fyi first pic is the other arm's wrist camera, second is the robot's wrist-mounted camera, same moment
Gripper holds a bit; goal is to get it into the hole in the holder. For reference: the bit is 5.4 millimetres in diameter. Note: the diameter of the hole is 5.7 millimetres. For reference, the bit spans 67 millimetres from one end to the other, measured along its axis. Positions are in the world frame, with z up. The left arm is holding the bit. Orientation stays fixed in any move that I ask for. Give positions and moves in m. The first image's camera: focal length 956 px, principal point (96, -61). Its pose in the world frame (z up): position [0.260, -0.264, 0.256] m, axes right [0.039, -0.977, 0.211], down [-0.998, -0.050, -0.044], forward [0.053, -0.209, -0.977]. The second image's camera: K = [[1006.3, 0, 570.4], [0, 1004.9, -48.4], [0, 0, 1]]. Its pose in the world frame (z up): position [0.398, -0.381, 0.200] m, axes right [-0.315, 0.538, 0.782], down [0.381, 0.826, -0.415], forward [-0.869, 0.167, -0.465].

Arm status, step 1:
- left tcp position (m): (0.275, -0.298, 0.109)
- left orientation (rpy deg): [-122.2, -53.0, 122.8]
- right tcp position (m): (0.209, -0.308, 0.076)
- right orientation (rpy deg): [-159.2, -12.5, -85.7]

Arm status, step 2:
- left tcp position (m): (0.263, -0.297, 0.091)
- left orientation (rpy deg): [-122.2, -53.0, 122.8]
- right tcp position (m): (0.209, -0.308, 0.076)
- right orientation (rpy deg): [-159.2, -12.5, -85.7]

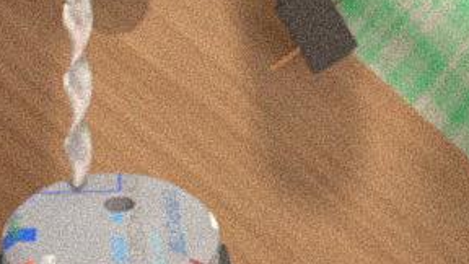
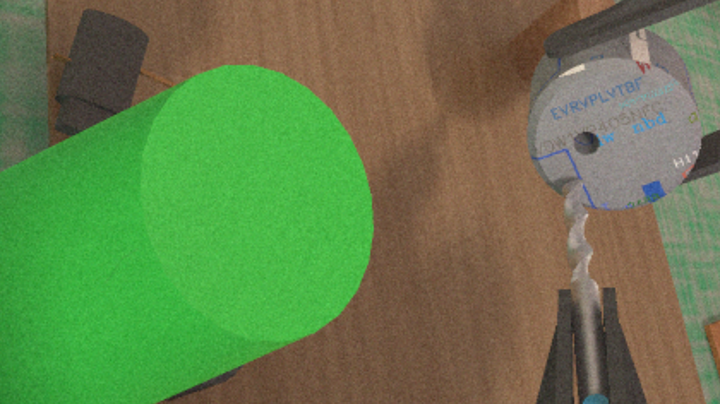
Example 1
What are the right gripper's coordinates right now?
(0.209, -0.308, 0.076)
